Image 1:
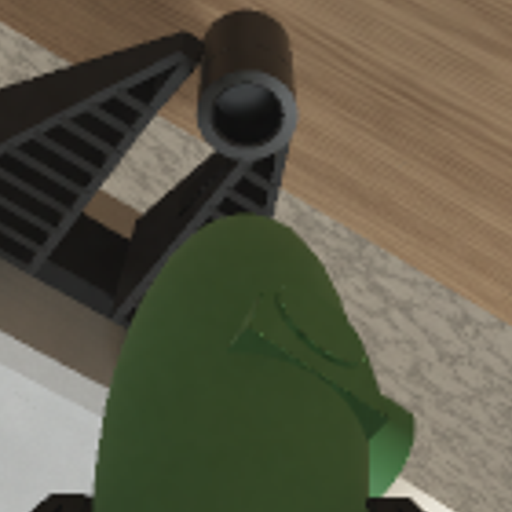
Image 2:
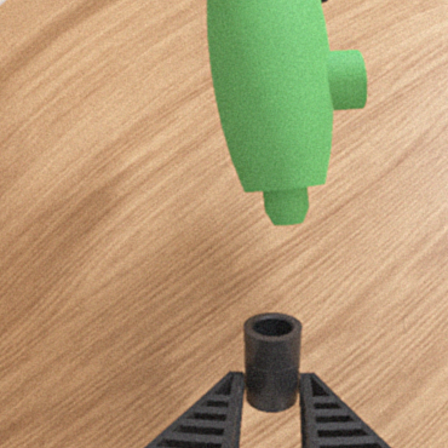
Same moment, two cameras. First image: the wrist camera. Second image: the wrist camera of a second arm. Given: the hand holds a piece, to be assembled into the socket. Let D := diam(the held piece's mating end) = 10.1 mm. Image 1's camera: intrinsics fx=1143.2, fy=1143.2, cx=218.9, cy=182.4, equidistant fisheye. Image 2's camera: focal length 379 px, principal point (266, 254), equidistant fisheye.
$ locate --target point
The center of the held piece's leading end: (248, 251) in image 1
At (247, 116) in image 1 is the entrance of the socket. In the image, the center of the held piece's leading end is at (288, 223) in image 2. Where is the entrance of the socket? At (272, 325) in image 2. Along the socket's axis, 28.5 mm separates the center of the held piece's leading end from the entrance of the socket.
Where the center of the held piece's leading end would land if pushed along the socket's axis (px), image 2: (285, 334)
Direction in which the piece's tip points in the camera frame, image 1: [0.05, -0.38, 0.92]
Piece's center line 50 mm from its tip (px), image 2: (263, 10)
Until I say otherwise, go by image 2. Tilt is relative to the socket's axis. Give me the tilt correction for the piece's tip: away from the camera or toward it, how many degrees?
Away from the camera, 6°
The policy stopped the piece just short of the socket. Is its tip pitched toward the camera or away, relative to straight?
Its tip is pitched toward the camera.
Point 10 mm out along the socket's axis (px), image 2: (273, 290)
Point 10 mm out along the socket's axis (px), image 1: (247, 148)
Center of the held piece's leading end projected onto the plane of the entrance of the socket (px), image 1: (247, 146)
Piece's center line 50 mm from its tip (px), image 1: (232, 479)
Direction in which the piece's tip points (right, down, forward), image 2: [0.11, 0.97, 0.21]
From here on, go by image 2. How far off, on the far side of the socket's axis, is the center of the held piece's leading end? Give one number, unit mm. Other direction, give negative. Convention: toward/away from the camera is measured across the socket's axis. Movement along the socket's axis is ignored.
-4
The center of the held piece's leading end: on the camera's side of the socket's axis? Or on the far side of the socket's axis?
Camera's side
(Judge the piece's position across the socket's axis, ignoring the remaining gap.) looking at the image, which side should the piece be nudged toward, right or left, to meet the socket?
left
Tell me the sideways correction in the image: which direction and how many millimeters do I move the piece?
Left, 3 mm
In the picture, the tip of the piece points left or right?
right
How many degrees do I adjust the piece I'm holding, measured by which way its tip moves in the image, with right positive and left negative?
-7°
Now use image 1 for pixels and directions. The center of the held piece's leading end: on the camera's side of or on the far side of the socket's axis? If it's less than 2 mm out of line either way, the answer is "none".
Far side
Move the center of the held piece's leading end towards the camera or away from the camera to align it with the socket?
Towards
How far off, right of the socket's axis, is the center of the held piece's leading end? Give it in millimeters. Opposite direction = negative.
0
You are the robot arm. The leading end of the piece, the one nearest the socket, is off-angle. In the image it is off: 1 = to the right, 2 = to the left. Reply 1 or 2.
1
